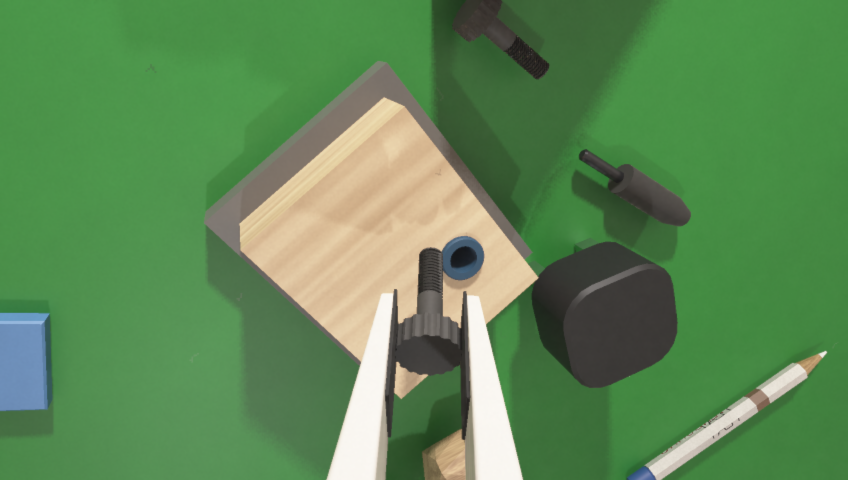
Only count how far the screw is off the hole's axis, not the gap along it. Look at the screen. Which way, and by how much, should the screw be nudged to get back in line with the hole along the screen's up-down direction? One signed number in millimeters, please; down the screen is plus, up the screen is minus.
+6 mm
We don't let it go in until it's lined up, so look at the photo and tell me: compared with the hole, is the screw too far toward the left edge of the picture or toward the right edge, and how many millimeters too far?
Toward the left edge, 12 mm
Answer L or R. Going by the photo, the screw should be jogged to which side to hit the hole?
R
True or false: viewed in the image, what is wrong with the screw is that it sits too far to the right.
False
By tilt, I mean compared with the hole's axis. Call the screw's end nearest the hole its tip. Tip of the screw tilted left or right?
Right
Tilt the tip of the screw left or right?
Left
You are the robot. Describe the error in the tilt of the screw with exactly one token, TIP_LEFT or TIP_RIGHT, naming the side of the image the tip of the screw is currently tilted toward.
TIP_RIGHT
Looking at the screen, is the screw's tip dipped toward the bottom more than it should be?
No
